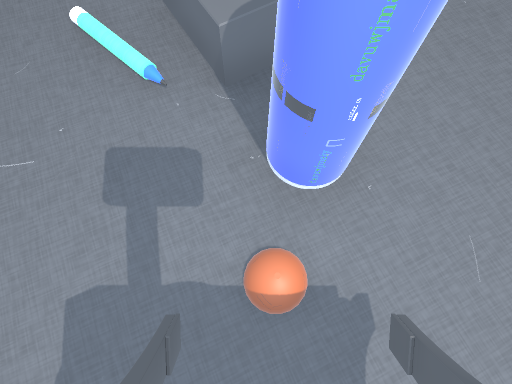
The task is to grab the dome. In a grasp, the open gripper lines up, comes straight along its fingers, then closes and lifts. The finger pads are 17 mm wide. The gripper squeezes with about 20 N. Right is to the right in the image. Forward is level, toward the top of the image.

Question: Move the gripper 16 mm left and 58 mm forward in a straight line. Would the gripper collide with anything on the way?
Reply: No.
